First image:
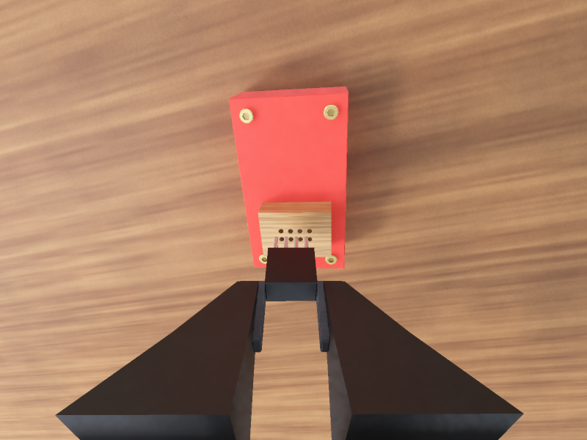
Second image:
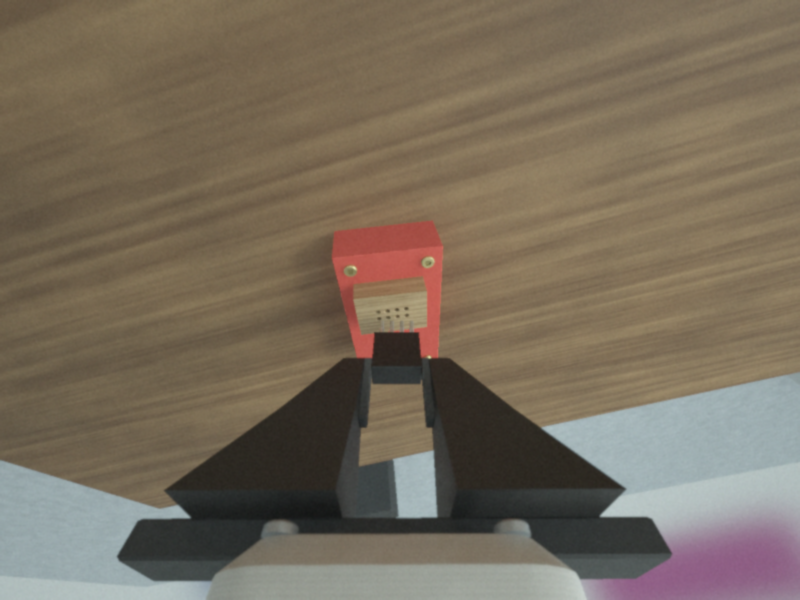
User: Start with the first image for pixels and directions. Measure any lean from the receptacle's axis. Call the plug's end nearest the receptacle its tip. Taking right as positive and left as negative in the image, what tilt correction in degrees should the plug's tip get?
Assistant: 7°
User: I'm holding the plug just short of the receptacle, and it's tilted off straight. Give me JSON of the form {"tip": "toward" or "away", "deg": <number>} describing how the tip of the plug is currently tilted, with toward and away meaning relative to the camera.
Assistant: {"tip": "toward", "deg": 6}
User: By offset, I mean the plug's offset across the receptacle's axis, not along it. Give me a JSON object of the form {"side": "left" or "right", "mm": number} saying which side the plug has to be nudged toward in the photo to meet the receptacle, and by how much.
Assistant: {"side": "right", "mm": 1}
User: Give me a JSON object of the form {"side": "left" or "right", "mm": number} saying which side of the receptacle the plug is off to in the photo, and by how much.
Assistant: {"side": "left", "mm": 1}
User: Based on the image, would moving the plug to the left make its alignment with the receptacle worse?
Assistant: Yes
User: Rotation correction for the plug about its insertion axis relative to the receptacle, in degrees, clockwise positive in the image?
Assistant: -4
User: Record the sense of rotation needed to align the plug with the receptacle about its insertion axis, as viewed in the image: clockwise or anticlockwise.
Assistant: anticlockwise
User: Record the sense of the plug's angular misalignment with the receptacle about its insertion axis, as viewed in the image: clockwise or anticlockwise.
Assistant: clockwise
